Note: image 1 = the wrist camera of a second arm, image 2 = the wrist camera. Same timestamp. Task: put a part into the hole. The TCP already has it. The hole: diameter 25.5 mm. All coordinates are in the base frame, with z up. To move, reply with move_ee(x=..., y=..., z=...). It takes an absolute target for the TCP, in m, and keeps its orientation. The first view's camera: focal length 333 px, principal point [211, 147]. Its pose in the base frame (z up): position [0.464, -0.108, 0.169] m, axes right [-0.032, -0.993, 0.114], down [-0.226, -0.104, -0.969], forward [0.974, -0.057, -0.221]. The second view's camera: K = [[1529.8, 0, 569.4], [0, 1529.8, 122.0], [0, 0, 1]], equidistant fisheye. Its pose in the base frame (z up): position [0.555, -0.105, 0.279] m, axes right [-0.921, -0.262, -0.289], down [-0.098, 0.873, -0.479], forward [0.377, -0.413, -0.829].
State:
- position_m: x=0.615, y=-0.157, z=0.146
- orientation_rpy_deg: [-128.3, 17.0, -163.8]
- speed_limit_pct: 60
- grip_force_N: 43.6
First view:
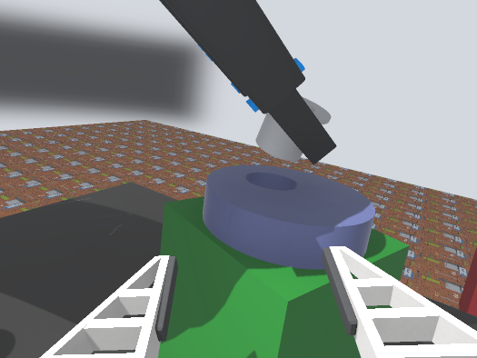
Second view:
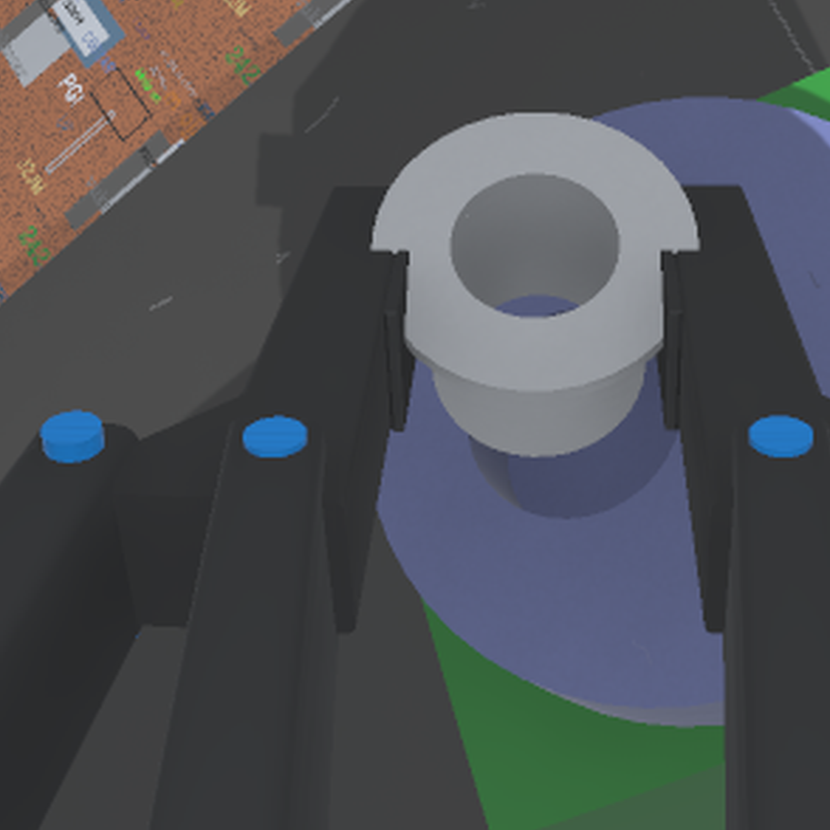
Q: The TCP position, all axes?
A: x=0.615, y=-0.157, z=0.146

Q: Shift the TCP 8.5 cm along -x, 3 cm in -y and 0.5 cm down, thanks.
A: move_ee(x=0.530, y=-0.187, z=0.141)
